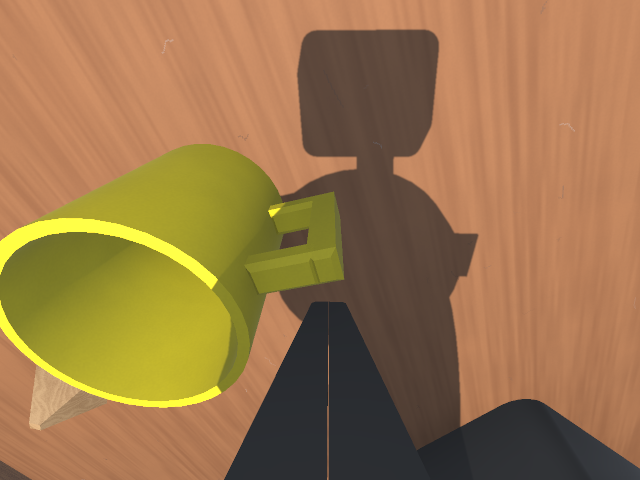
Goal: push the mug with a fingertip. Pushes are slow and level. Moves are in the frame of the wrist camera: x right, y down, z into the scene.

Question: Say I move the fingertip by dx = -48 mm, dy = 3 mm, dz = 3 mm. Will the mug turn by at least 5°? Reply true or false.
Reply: false

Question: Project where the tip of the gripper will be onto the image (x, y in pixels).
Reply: (166, 312)

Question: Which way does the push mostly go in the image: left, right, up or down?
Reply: left

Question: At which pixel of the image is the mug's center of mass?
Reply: (202, 247)

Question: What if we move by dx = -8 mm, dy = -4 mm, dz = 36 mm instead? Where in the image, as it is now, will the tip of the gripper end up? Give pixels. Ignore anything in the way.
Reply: (306, 277)

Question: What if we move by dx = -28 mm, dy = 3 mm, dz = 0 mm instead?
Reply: (231, 315)
